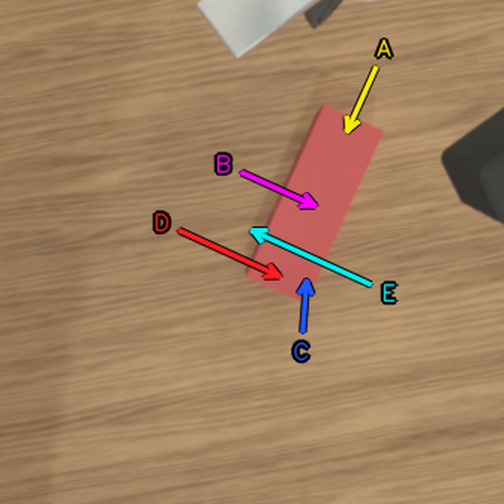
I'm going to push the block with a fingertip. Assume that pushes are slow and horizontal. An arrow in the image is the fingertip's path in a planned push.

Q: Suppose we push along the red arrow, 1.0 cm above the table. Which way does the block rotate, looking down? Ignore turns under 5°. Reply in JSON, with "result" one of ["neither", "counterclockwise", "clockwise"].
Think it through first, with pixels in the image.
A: The push goes from (179, 230) to (278, 275).
In the image, it goes mostly right.
The center of mass is at (311, 203).
The push's line passes below the center of mass.
Pushing right, below the center of mass, turns it counterclockwise.
Answer: {"result": "counterclockwise"}
